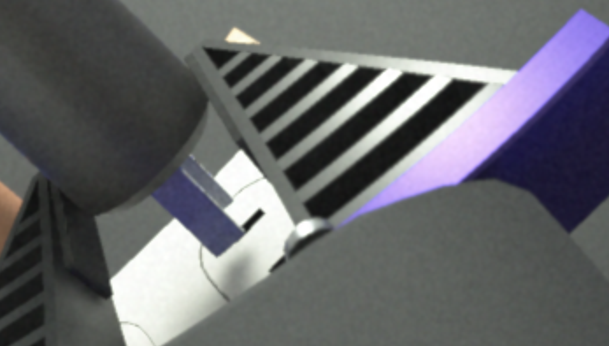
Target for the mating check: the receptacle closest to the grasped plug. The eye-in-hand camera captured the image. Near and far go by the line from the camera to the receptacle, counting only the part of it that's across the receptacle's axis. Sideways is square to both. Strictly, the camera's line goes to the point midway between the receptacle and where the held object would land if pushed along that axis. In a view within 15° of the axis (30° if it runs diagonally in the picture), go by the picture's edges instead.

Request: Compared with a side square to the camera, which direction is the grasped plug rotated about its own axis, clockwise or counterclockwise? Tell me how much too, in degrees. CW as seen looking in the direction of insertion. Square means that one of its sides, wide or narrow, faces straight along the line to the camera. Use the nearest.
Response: Clockwise, 14°

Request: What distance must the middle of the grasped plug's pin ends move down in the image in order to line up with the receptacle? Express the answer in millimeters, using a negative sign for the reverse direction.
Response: -3.5

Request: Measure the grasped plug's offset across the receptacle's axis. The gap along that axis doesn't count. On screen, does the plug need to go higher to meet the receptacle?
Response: Yes

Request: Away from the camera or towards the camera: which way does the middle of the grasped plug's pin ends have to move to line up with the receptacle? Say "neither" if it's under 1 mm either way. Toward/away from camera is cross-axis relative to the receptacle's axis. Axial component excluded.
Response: Towards

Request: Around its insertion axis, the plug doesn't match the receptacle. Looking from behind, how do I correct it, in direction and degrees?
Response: Counter-clockwise by 14°

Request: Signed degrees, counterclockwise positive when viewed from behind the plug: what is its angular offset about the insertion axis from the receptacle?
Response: -14

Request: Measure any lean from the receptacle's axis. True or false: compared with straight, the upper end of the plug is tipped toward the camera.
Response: False

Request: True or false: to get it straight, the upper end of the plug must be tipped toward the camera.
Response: True
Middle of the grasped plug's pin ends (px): (226, 227)
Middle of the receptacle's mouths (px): (267, 241)
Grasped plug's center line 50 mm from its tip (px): (16, 24)
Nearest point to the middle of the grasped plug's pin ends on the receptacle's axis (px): (245, 217)
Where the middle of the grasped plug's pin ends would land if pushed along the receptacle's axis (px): (248, 250)
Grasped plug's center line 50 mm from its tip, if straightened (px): (36, 34)
